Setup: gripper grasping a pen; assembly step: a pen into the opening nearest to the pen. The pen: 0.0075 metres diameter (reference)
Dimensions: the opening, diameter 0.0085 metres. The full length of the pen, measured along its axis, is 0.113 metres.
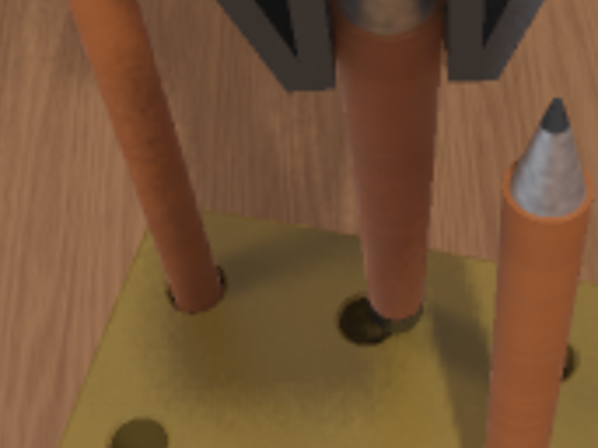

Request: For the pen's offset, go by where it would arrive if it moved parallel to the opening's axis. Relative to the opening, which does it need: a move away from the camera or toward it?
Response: away
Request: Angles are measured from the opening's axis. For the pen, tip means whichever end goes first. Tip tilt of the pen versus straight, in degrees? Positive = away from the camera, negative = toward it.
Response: +21°
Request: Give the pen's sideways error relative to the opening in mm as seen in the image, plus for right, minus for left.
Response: +4.4 mm
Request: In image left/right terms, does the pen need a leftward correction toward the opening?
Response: Yes
